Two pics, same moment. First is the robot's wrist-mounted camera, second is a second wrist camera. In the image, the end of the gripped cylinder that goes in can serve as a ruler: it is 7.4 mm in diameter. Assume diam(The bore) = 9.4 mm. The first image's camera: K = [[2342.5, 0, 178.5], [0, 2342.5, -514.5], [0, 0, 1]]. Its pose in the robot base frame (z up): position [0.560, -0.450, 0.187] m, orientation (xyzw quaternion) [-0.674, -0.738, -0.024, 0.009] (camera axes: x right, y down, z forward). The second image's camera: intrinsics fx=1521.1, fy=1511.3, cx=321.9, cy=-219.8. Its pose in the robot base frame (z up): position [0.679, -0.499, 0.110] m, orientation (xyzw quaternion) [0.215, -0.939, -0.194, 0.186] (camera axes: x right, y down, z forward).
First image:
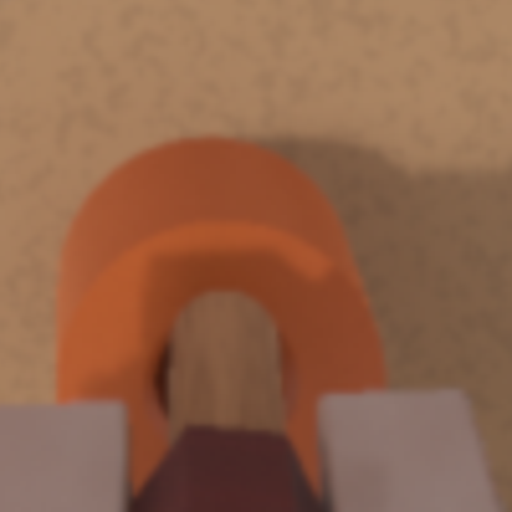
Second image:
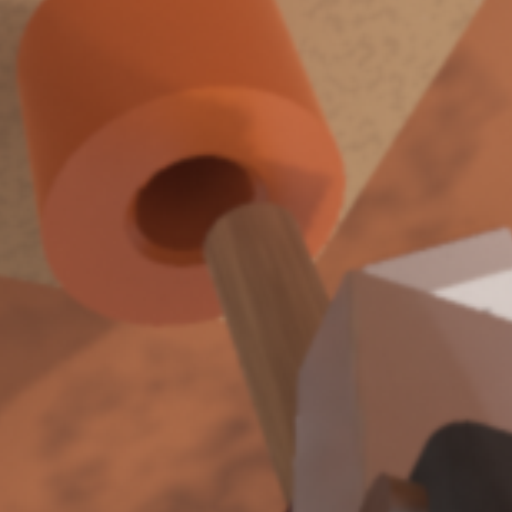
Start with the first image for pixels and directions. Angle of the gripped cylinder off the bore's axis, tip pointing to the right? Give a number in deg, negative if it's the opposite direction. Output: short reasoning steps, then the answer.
Tip at (224, 343)
20 mm back along its center line: (227, 471)
If it were straight, that would be at (245, 471)
The difference has a component of 17.3 px to the left
At about 16.44 px/mm, that's 17.3 / 16.44 = 1.1 mm
Its rear end leans asin(1.1 / 20) = 3° that way, so its tip points to the right
=> 3
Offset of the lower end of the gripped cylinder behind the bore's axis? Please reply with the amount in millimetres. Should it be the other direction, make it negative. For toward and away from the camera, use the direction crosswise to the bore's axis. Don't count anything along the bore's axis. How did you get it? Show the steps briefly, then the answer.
The first image: tip at (224, 343), bore at (221, 385)
The second image: tip at (251, 242), bore at (197, 211)
Let g be the gap along the axis, d the offset away from the first image's camera, and s the offset to the right in the first image
s ≈ 0.7 mm
In the first image it looks -2.6 mm out along the axis: 0.39 g + 0.92 d = -2.6
In the second image it looks 3.4 mm out along the axis: 0.69 g - 0.3 d + 0.65 s = 3.4
Solving: g = 2.6 mm, d = -3.9 mm
=> -3.9
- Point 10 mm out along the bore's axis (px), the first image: (230, 447)
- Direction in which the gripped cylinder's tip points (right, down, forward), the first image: [0.01, -0.02, 1.00]
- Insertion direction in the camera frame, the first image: [-0.05, -0.02, 1.00]
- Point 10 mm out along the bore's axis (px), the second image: (225, 309)
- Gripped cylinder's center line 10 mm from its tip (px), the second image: (287, 337)
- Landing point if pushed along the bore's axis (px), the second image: (244, 218)
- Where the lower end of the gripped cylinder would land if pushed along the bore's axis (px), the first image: (222, 329)
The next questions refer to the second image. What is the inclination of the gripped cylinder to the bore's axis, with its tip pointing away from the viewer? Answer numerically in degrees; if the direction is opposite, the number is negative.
2
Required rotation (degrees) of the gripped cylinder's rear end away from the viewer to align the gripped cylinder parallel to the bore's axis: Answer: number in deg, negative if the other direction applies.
2
